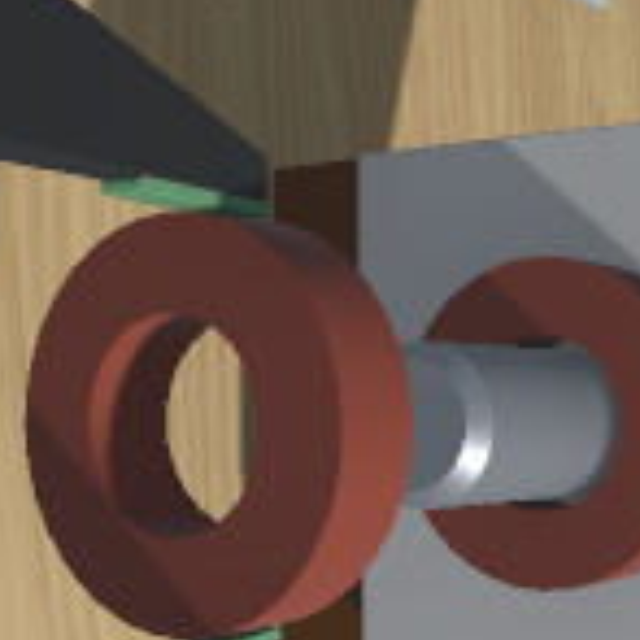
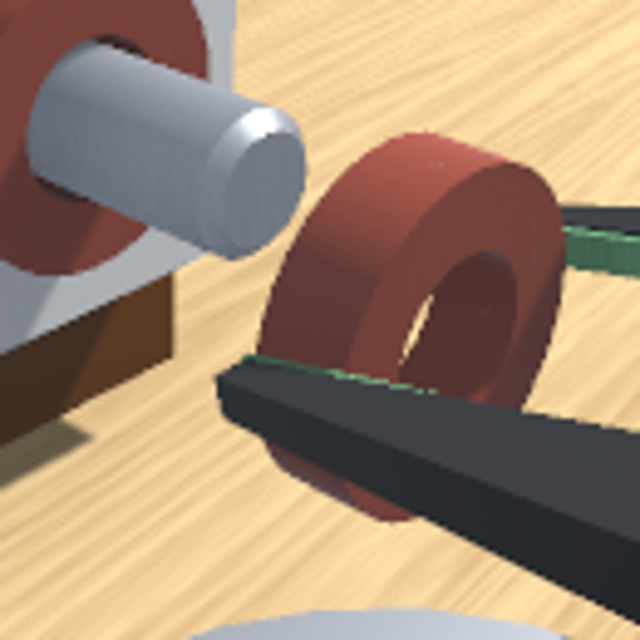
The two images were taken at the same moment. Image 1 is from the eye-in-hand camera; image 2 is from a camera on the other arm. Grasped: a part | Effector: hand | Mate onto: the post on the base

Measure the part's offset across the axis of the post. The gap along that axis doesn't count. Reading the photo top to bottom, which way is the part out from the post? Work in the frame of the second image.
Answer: Toward the bottom

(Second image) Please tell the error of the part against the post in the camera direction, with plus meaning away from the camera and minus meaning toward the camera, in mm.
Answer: +4.4 mm

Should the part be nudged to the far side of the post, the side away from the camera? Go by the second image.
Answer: No
